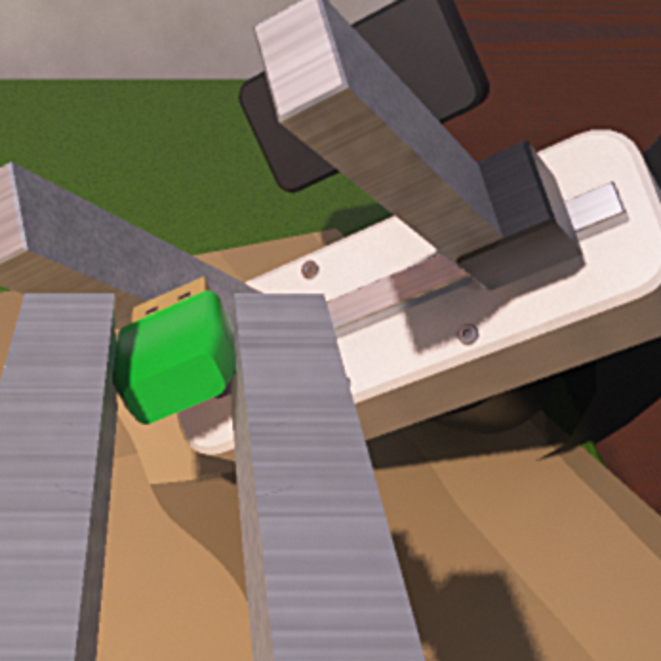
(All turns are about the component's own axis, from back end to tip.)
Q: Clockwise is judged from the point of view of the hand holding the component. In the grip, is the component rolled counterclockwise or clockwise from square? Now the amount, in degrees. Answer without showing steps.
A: 25 deg counterclockwise
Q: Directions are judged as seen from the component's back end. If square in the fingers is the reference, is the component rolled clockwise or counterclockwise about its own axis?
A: Counterclockwise
